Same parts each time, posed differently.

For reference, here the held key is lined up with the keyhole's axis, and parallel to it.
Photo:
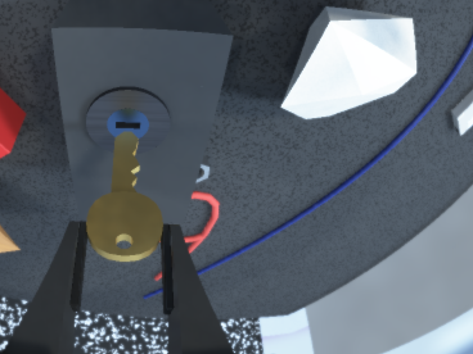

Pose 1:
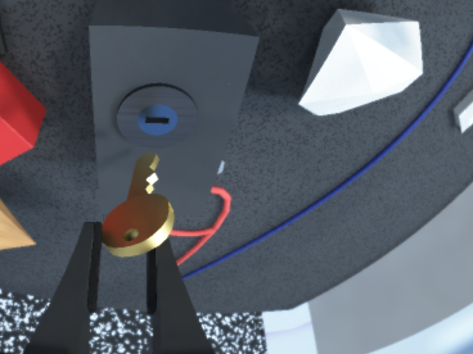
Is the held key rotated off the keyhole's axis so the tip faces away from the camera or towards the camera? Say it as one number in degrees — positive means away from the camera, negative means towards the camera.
16

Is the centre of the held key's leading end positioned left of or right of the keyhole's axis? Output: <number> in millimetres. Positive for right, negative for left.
-3

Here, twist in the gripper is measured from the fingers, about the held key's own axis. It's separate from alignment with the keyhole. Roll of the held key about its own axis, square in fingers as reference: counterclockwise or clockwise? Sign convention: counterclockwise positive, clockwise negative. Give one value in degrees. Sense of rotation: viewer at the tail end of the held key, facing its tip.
28

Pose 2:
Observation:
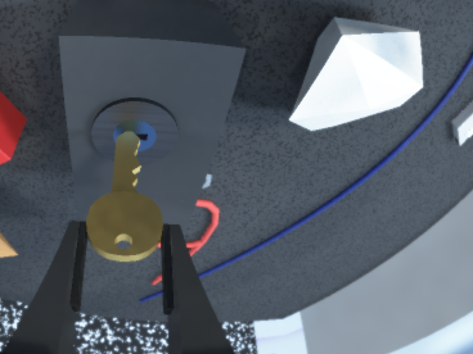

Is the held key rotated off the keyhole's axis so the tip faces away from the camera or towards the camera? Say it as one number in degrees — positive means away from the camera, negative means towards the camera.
0

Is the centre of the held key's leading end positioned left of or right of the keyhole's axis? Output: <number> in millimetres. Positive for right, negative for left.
-2

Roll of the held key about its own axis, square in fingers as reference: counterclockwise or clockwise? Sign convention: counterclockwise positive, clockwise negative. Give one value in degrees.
0

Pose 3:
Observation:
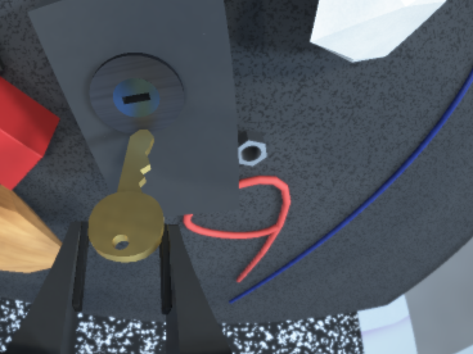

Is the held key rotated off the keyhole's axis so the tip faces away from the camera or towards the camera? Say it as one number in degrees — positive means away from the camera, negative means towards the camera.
-4

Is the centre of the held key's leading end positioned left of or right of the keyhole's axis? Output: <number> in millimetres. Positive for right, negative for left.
4

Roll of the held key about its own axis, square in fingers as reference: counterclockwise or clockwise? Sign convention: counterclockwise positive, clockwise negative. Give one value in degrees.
12

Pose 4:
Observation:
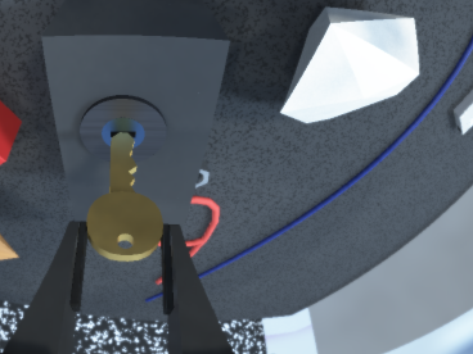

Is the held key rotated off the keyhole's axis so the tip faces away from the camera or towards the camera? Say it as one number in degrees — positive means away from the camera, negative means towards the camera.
1

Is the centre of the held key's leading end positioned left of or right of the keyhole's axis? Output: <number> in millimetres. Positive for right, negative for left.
0

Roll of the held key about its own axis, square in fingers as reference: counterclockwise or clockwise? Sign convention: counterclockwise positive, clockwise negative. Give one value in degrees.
-3

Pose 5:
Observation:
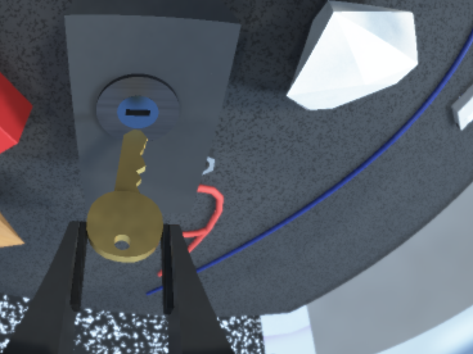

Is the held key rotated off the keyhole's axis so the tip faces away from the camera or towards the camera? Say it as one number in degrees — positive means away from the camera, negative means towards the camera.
-2

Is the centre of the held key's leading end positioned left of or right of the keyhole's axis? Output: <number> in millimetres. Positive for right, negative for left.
0

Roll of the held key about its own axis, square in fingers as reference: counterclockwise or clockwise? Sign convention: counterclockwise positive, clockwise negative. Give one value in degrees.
-3

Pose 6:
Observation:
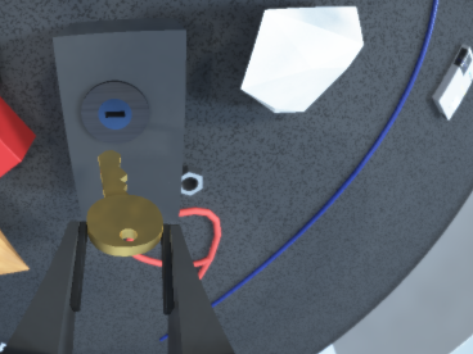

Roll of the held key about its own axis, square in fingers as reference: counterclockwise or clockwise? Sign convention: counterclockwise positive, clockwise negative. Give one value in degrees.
0

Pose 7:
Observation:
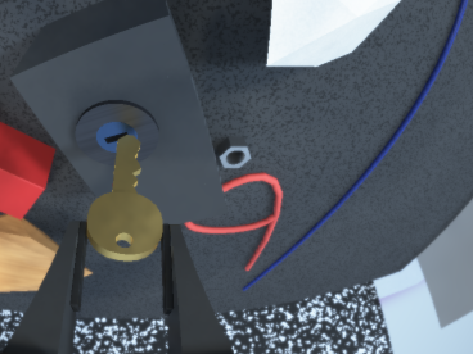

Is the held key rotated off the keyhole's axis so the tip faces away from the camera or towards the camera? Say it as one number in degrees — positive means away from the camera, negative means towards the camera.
2

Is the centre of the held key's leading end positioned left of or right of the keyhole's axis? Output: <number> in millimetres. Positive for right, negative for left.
4

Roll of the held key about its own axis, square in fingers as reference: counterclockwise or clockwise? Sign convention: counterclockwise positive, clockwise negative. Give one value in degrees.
-7
